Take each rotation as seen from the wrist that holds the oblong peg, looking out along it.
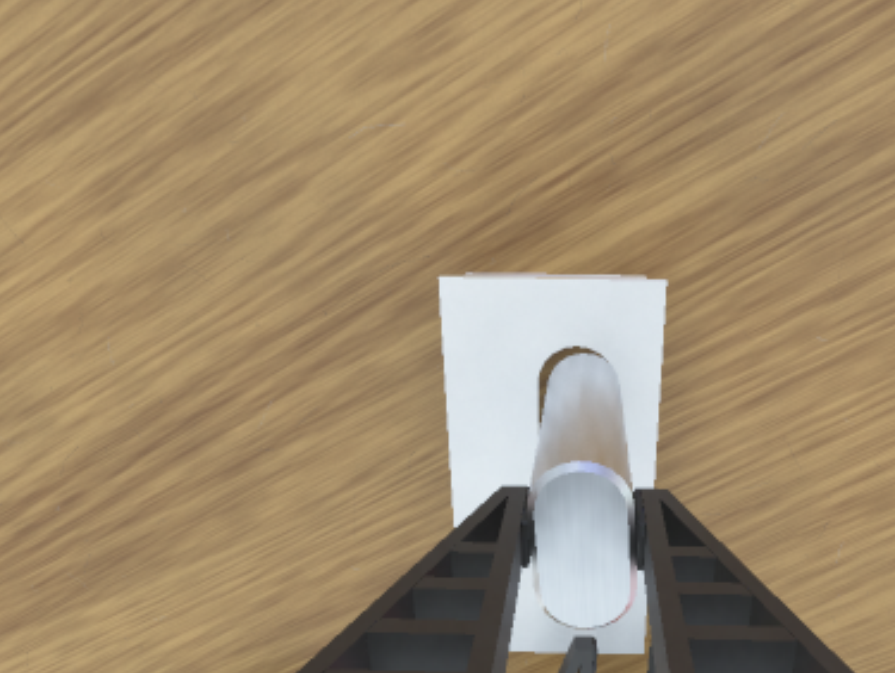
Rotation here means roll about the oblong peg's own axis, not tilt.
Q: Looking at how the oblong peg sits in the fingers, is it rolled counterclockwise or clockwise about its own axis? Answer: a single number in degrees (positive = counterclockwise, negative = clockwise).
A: 4
